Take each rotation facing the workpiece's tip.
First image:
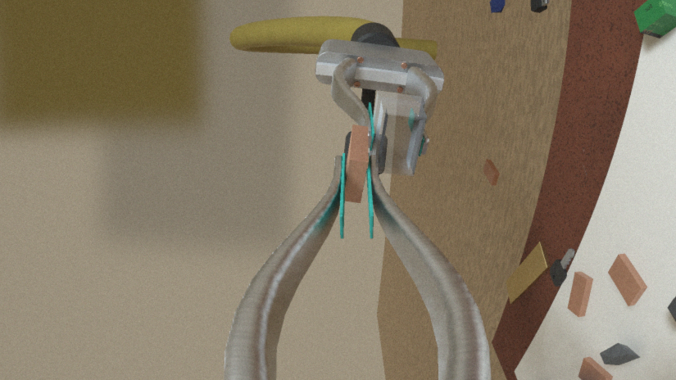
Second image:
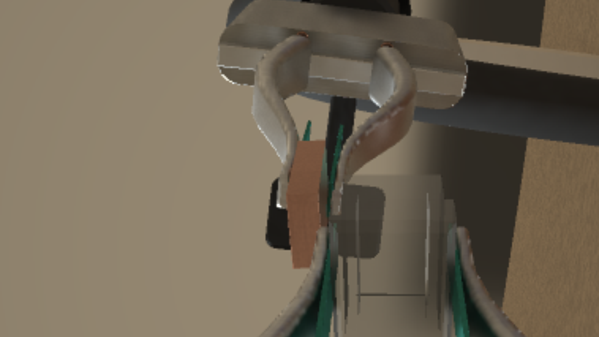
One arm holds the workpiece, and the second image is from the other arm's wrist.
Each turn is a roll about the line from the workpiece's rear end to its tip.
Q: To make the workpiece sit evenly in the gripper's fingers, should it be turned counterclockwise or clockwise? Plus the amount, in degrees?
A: 9.3° clockwise
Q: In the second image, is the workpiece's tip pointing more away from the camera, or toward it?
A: Toward
